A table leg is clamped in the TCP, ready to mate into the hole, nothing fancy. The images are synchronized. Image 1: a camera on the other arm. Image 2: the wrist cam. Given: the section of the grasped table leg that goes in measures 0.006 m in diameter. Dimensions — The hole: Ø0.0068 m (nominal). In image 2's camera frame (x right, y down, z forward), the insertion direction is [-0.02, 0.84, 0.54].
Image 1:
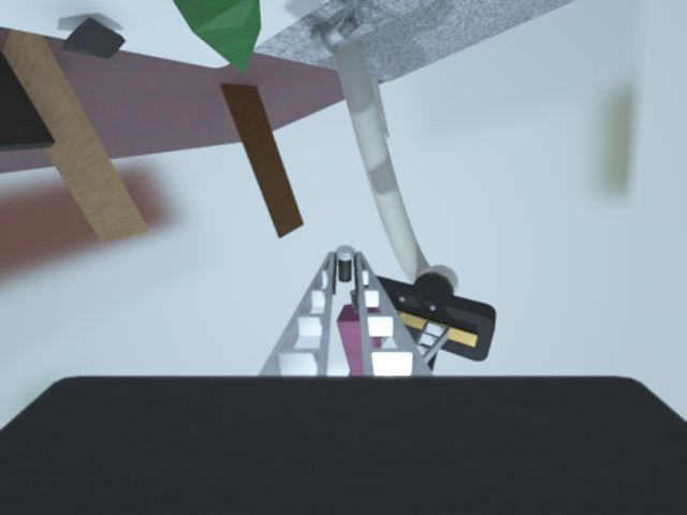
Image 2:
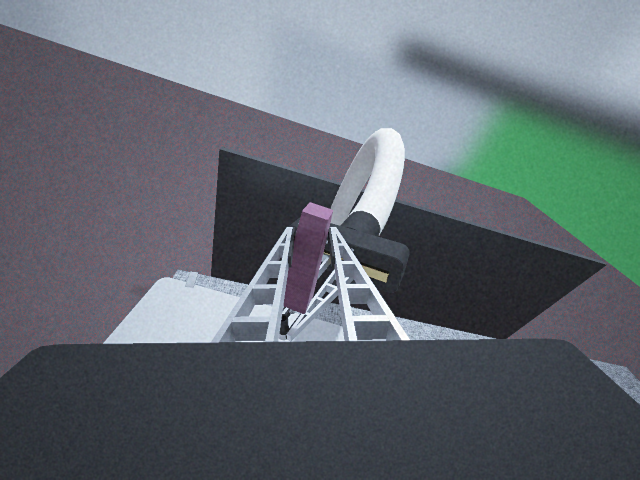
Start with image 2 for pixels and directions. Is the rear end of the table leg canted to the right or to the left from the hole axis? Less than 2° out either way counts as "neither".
Right

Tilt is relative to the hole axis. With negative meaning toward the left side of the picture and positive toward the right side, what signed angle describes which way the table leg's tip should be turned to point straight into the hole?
+12°

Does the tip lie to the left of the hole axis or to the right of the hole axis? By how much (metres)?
Right, 0.0086 m

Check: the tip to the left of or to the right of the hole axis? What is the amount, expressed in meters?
Right, 0.0086 m
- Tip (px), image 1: (353, 291)
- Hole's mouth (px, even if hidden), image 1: (345, 279)
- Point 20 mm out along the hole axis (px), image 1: (344, 303)
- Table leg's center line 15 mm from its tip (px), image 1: (357, 310)
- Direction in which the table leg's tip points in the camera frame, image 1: [-0.17, -0.94, -0.28]
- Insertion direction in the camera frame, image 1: [0.00, -0.92, -0.40]
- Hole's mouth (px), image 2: (282, 318)
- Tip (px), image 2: (292, 311)
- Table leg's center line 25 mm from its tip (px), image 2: (297, 291)
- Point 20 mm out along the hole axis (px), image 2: (281, 302)
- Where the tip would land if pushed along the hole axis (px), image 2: (292, 315)
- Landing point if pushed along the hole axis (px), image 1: (353, 283)

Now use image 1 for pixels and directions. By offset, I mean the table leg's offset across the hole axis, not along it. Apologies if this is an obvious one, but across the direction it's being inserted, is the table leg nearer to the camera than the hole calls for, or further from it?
nearer

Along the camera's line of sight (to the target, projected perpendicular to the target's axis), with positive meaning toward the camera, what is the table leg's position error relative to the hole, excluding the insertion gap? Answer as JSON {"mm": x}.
{"mm": 6.2}
